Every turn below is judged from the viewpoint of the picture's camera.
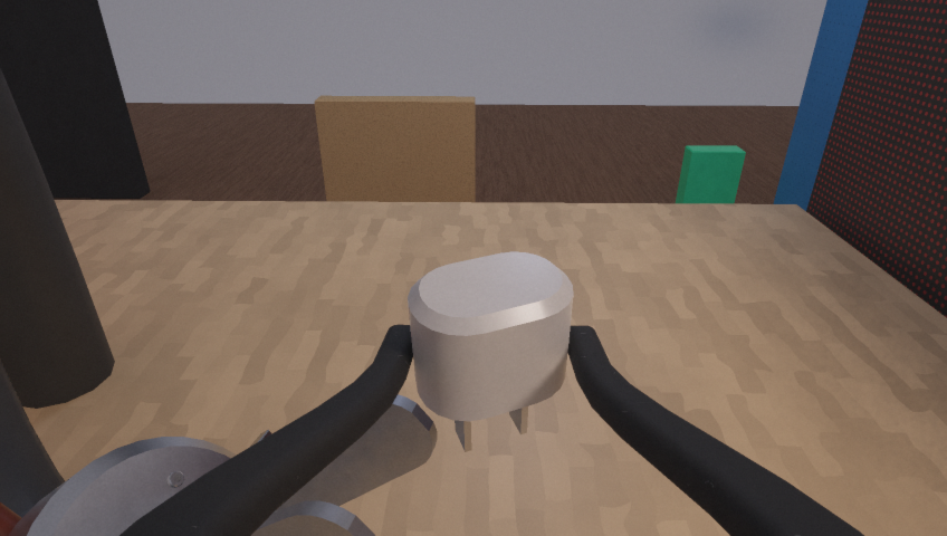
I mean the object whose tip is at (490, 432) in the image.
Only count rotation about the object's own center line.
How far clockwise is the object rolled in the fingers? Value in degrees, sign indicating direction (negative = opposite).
-22
